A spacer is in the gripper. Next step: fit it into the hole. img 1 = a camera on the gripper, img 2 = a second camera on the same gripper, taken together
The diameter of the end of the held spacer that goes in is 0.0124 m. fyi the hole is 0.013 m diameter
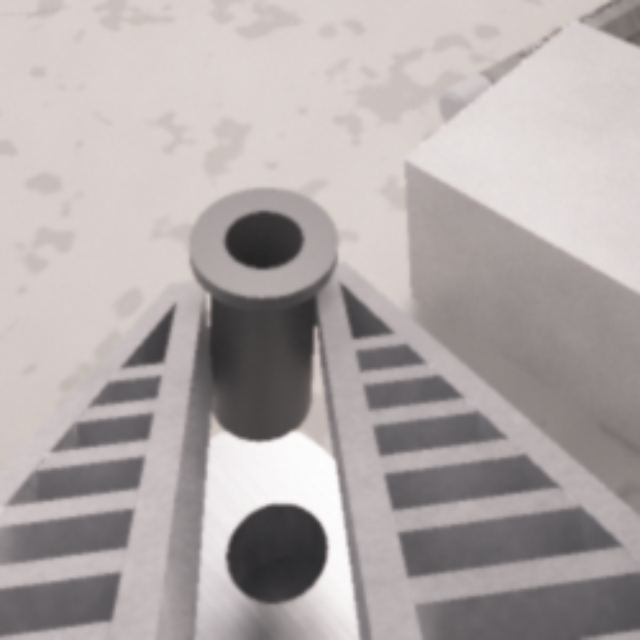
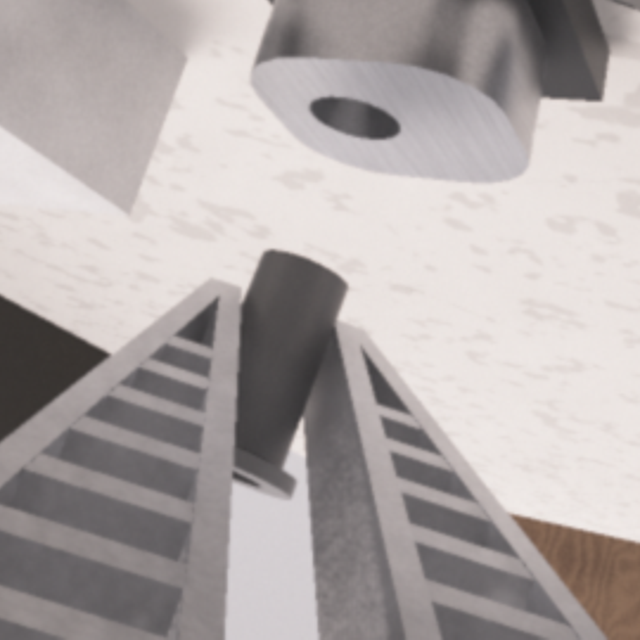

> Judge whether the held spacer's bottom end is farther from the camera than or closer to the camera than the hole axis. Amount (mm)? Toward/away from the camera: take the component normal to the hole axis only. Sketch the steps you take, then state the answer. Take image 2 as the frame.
Image 2: tip at (305, 271), hole at (354, 118)
Image 1: tip at (261, 397), hole at (277, 550)
Let g be the gap along the axis, d the offset away from image 2's camera, and s the offset to the right in image 2
s ≈ -1.0 mm
In image 2 it looks 20.8 mm out along the axis: 0.93 g + 0.38 d = 20.8
In image 1 it looks 16.2 mm out along the axis: 0.55 g + 0.84 d - 0.06 s = 16.2
Solving: g = 19.8 mm, d = 6.2 mm
Answer: farther, 6.2 mm

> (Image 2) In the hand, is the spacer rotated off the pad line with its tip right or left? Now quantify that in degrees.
right, 5°

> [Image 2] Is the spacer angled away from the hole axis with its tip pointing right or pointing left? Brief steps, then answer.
Tip at (305, 271)
20 mm back along its center line: (245, 425)
If it were straight, that would be at (261, 431)
The difference has a component of 16.9 px left
At about 8.18 px/mm, that's 16.9 / 8.18 = 2.1 mm
Its rear end leans asin(2.1 / 20) = 6° that way, so its tip points right
Answer: right

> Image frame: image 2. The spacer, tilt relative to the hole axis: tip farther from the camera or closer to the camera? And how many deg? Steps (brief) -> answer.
If it were straight, the spacer would be seen about 76° from end-on
It's seen about 75° from end-on
Its rear end leans 76 - 75 = 1° closer to the camera, so its tip points farther from the camera
Answer: farther, 1°

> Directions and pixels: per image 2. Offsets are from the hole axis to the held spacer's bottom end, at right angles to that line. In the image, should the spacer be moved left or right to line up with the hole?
Right

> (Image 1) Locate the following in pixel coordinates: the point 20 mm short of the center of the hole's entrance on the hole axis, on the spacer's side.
(263, 444)

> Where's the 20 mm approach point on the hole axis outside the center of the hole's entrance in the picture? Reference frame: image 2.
(316, 261)

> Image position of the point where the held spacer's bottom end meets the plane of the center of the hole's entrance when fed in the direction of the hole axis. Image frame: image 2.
(343, 133)

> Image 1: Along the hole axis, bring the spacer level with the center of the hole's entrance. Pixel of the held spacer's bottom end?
(275, 502)
